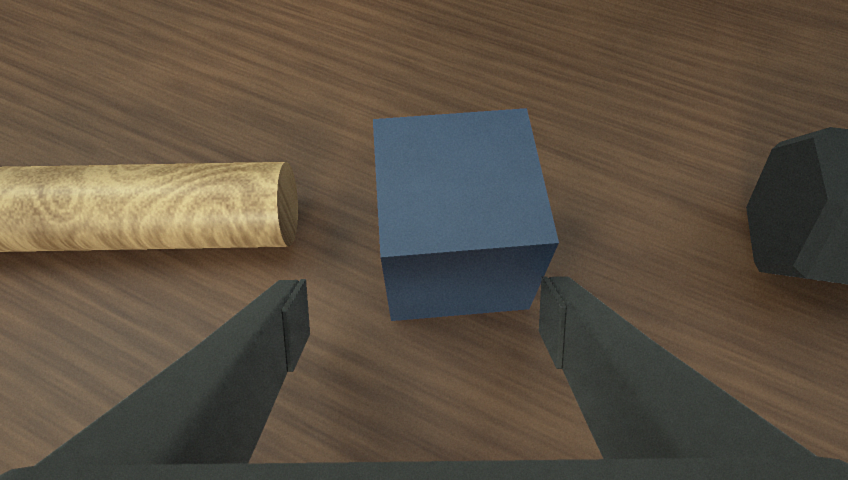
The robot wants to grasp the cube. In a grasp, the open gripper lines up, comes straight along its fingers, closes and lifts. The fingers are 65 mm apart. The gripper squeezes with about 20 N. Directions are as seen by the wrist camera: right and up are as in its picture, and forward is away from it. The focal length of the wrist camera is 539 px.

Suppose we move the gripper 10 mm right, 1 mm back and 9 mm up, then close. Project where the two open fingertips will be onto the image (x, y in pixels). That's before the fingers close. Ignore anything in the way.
(342, 274) and (574, 272)

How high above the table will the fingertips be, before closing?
23 mm

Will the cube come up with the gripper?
Yes

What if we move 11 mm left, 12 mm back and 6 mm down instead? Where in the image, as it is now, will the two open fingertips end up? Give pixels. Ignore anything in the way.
(256, 336) and (507, 333)
